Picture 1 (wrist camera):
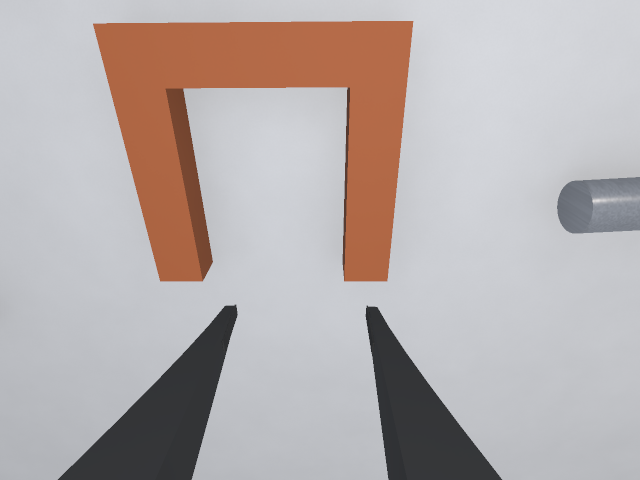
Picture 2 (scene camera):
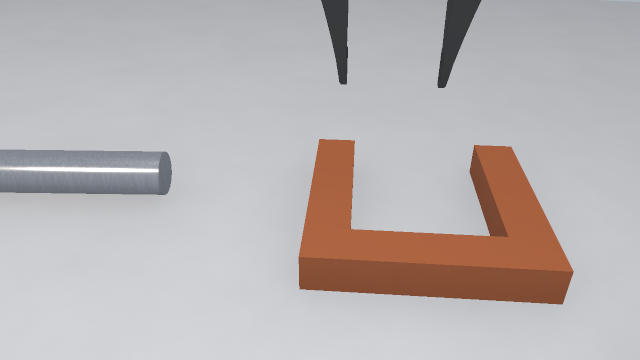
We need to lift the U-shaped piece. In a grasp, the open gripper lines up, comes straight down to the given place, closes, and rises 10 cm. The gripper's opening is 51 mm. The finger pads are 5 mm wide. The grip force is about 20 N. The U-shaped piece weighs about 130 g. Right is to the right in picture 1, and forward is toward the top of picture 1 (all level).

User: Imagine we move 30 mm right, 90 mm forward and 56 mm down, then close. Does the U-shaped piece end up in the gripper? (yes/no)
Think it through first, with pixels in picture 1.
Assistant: Open fingertips: (315, 53) and (438, 54)
Their height above the table: 8 mm
Way in: a finger hits the U-shaped piece at (313, 61).
Answer: no

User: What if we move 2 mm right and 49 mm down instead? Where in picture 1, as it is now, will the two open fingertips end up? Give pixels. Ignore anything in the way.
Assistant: (261, 248) and (360, 249)

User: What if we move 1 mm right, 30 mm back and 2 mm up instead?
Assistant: (245, 367) and (363, 368)

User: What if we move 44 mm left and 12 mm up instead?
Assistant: (110, 330) and (249, 331)

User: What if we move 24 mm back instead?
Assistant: (243, 354) and (362, 355)

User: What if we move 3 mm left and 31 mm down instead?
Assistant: (245, 268) and (353, 269)

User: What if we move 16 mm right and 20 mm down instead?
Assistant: (283, 281) and (398, 282)

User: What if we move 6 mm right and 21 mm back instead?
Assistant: (257, 349) and (377, 350)

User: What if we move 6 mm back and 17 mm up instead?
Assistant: (229, 352) and (369, 353)
